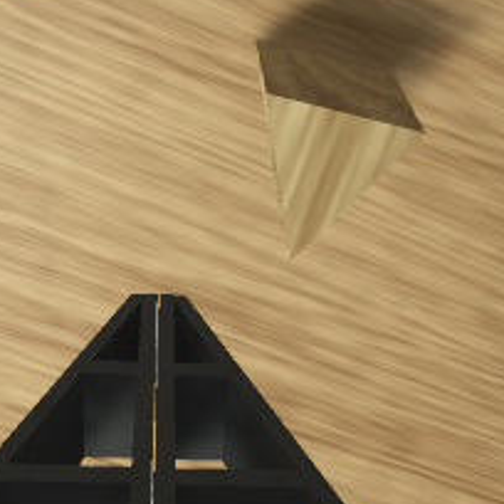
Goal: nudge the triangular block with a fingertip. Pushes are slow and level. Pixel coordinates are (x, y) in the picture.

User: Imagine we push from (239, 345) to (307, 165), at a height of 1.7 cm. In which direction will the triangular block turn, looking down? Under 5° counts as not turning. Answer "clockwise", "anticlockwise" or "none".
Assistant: none
